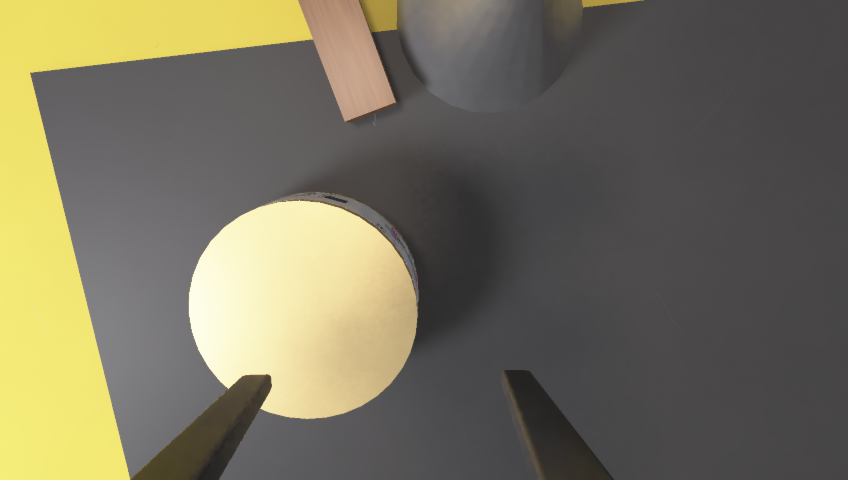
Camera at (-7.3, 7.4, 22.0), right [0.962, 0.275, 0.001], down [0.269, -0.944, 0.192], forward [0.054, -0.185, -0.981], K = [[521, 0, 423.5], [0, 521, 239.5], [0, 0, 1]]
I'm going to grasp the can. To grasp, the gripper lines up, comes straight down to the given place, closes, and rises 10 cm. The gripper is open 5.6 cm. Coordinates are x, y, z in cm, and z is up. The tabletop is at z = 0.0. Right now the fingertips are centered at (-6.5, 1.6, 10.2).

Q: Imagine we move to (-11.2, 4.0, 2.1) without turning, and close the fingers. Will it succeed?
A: No.

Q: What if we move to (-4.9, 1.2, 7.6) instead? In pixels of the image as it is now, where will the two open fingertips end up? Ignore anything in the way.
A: (347, 368) and (536, 364)

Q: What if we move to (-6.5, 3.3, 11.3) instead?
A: (277, 334) and (535, 329)

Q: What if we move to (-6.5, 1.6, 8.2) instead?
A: (292, 348) and (491, 345)
